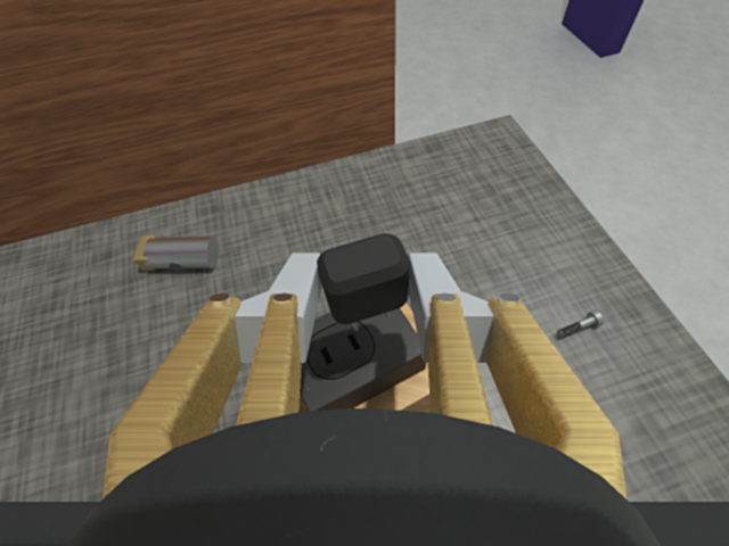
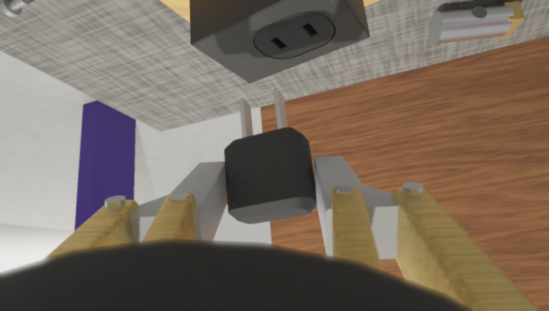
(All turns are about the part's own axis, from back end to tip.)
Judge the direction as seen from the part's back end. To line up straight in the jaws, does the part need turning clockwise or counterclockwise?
Clockwise
